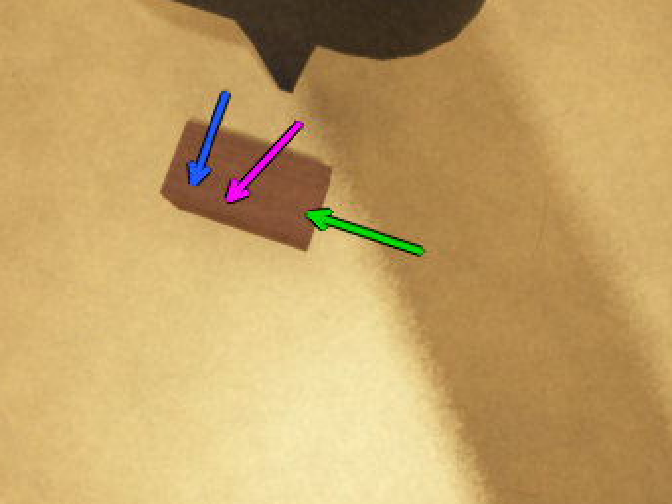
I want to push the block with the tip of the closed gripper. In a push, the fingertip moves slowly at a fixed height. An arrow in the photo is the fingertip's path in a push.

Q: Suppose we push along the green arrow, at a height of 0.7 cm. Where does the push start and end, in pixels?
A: From [420, 251] to [311, 214]

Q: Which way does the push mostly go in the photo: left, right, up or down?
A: left

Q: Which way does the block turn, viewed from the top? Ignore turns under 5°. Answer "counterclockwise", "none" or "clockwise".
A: none
